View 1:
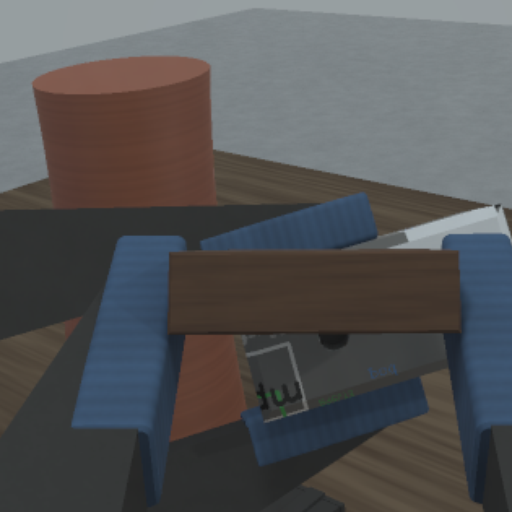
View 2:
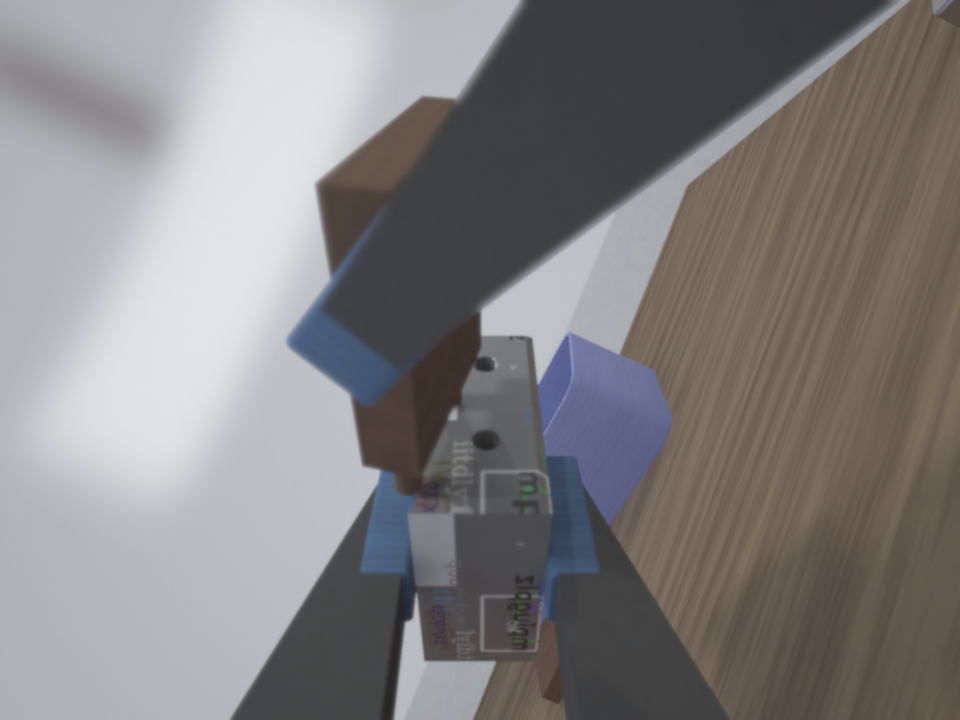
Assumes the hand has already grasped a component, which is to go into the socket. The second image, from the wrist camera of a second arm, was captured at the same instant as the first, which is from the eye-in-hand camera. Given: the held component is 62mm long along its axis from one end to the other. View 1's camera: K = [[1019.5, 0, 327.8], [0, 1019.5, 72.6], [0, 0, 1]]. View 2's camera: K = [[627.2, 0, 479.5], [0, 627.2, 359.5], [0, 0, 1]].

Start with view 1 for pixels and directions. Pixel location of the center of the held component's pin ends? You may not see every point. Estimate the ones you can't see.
(314, 277)
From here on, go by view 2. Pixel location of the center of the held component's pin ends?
(431, 441)
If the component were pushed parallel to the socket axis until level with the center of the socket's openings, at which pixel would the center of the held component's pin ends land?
(431, 441)
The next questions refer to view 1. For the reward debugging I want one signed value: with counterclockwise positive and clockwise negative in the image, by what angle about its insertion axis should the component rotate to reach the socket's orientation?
16°
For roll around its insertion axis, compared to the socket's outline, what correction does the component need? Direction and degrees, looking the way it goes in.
Counterclockwise 16°
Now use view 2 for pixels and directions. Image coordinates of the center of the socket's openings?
(485, 399)
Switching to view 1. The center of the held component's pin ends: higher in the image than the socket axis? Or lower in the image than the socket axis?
higher
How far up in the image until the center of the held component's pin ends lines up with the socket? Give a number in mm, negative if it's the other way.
-7.1
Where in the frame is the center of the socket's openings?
(396, 315)
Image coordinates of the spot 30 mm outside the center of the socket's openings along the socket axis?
(411, 328)
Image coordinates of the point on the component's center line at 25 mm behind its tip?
(314, 282)
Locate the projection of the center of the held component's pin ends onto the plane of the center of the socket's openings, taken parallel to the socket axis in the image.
(314, 277)
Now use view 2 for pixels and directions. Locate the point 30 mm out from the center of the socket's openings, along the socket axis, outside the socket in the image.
(486, 280)
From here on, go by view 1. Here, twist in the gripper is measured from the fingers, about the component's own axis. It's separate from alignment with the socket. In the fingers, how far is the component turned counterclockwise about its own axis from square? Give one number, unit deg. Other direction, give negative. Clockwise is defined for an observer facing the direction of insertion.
0
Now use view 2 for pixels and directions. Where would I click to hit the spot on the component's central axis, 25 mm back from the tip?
(424, 342)
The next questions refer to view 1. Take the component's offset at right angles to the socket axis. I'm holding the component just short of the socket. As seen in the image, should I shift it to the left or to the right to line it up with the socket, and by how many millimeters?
To the right, 15.6 mm
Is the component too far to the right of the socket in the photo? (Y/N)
N
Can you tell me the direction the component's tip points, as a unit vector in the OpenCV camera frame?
[-0.01, 0.17, 0.99]
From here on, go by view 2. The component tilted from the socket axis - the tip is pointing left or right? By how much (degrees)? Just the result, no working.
0°
